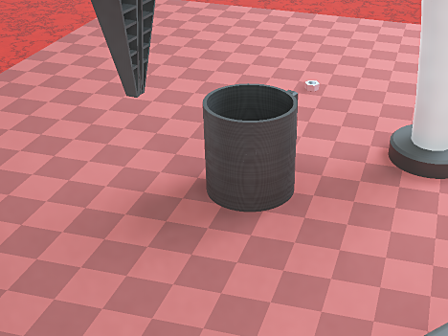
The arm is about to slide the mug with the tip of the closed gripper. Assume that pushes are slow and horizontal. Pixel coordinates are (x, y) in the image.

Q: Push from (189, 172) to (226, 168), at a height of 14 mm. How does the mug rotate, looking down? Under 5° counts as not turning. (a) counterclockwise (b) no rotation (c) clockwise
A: c
